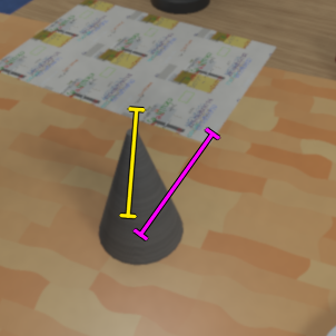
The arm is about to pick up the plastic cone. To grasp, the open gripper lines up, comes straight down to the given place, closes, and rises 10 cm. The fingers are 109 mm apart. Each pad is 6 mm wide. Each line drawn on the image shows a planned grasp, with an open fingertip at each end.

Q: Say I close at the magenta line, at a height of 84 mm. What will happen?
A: The fingers miss it, and close on air.
